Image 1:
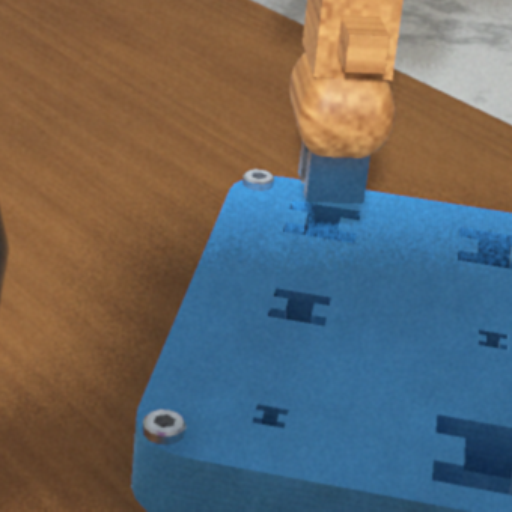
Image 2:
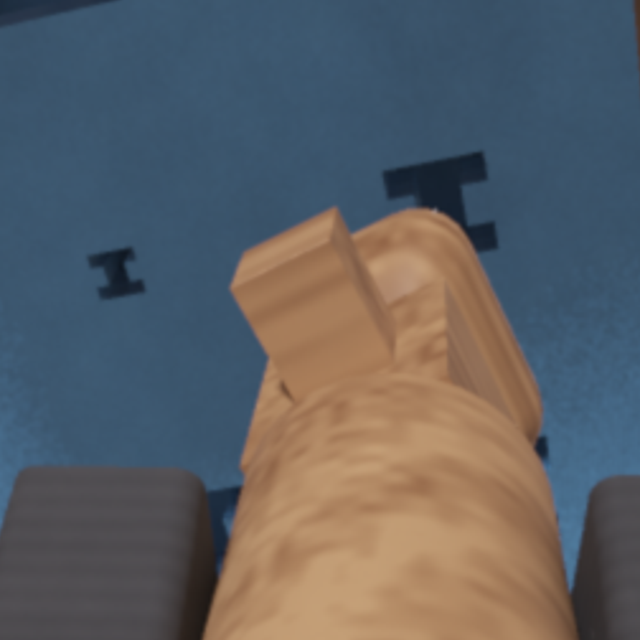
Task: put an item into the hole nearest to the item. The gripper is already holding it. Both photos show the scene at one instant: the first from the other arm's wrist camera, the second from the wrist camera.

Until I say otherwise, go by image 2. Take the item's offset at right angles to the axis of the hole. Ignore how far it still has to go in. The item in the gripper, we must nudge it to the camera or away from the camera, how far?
Away from the camera, 2 mm.

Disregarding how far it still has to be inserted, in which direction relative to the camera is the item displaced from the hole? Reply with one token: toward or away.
toward

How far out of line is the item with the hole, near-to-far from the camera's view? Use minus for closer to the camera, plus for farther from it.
-2 mm

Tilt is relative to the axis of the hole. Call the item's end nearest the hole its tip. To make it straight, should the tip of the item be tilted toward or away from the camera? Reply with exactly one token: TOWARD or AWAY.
TOWARD

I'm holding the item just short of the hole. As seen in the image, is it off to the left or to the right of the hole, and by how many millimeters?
To the left, 3 mm

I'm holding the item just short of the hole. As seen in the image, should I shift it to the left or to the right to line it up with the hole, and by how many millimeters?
To the right, 3 mm

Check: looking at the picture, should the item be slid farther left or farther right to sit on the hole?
Farther right

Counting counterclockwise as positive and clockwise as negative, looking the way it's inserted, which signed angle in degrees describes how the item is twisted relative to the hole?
15°

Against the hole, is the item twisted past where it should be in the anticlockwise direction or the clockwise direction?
anticlockwise
